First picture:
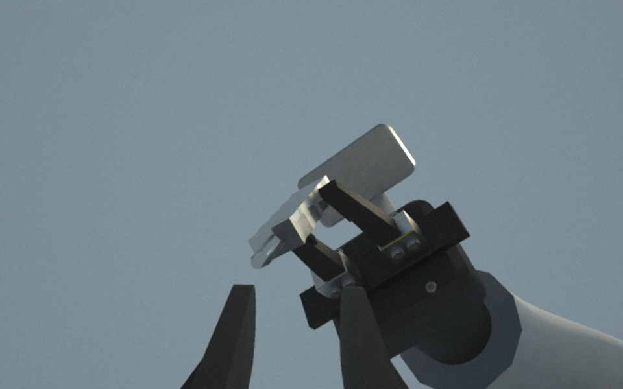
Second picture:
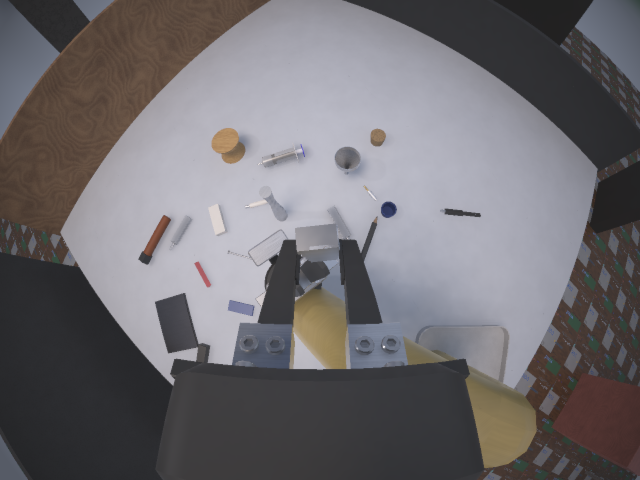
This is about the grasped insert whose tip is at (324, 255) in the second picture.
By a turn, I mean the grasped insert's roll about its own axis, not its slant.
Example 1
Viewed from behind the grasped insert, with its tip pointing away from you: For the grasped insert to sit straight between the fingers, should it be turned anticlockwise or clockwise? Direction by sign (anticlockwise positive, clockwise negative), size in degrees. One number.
-6
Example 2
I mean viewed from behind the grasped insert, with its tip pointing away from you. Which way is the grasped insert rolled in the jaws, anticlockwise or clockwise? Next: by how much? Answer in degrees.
anticlockwise, 6°
